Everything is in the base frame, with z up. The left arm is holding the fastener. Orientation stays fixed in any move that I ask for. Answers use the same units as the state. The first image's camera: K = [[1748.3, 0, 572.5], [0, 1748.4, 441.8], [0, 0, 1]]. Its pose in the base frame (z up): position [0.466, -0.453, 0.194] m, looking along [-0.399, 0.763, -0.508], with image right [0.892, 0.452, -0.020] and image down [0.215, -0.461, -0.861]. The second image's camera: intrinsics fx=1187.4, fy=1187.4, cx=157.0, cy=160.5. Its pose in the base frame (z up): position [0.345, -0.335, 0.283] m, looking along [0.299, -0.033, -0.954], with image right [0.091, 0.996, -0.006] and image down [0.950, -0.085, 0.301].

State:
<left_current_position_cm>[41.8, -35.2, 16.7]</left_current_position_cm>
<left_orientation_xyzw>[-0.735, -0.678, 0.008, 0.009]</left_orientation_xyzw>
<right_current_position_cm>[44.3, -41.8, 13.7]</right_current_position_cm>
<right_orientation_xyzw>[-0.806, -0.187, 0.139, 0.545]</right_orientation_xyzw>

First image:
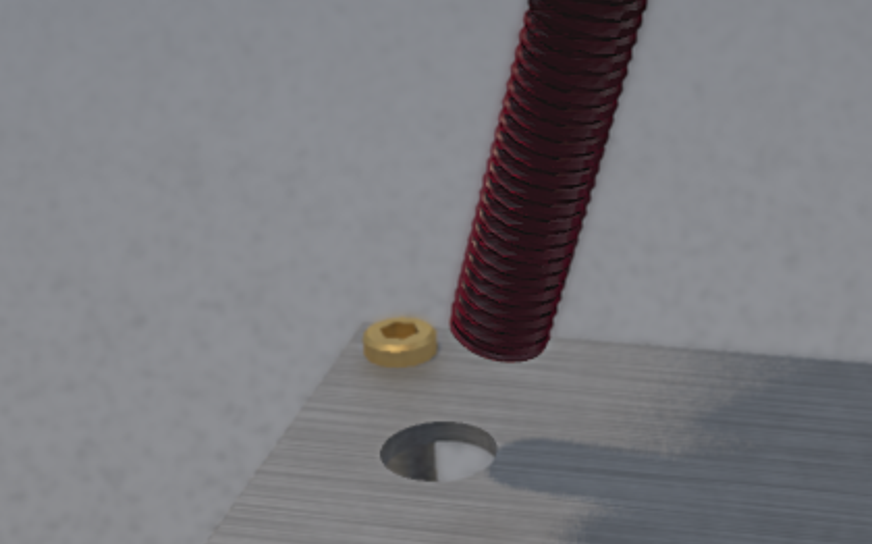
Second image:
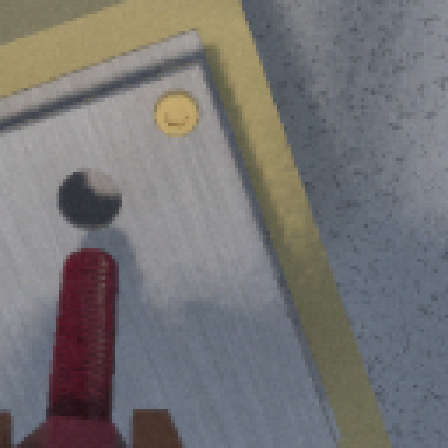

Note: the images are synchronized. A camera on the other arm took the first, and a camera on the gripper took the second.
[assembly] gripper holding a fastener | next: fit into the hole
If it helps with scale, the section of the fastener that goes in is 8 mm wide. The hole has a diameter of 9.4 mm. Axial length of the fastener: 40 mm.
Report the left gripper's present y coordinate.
-35.2 cm
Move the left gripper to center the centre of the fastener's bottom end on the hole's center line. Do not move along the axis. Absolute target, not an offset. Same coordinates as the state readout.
[41.2, -35.2, 16.7]
